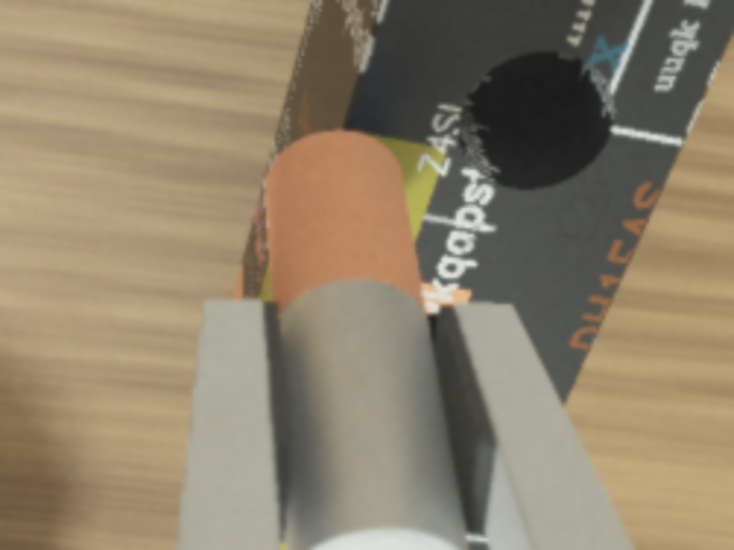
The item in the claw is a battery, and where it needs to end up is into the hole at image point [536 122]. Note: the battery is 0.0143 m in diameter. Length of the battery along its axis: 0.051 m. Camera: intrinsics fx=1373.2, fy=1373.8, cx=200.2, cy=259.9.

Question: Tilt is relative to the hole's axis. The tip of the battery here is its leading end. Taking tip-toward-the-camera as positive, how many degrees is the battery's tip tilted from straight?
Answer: 8 degrees

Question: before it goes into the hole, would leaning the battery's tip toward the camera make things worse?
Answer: yes

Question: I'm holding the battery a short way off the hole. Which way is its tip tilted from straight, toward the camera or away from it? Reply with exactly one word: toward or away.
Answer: toward

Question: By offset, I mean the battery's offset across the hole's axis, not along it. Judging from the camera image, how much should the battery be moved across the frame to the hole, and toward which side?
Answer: 21.5 mm toward the right

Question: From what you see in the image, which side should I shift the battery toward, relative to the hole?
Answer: The right

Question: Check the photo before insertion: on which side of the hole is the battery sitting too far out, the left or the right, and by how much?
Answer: The left, 21.5 mm

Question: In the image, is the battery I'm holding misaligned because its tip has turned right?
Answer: Yes

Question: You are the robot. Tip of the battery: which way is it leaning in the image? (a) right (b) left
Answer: a
